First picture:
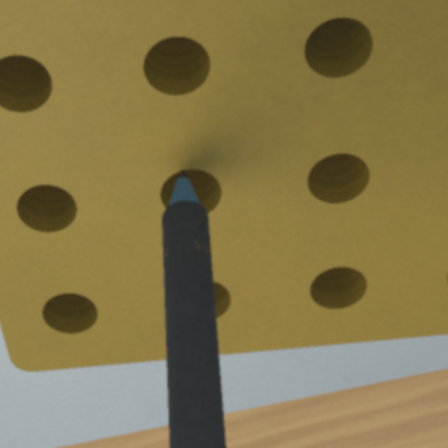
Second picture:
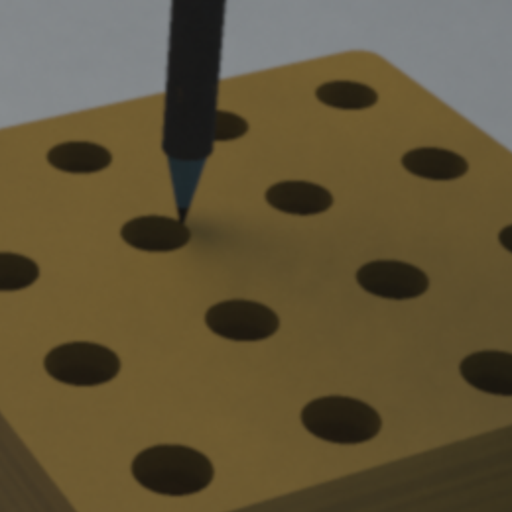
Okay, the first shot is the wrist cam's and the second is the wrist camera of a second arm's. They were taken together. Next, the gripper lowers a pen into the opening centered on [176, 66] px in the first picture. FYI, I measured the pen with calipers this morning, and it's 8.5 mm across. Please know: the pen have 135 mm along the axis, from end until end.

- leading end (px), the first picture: (182, 171)
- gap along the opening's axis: 0.0002 m
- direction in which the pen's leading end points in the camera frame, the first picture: [0.00, -0.72, 0.69]
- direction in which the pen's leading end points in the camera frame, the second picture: [0.00, 0.80, 0.60]
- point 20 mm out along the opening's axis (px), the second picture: (311, 93)
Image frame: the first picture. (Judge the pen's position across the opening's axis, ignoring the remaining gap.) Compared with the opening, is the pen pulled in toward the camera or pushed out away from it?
Pushed out
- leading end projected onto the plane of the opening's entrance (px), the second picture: (181, 222)
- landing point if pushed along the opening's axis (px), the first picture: (182, 170)
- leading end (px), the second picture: (181, 222)
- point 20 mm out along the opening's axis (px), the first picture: (180, 133)
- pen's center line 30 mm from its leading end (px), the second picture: (194, 61)
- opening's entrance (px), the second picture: (299, 197)
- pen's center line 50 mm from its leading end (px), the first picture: (193, 361)
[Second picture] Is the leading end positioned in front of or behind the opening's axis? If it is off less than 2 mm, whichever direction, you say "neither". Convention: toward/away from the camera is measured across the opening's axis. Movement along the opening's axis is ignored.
in front
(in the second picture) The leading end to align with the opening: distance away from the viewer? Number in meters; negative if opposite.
0.0114
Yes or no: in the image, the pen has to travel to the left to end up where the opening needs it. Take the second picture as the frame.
No
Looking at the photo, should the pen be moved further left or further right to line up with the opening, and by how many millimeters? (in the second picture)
Further right, 19.2 mm
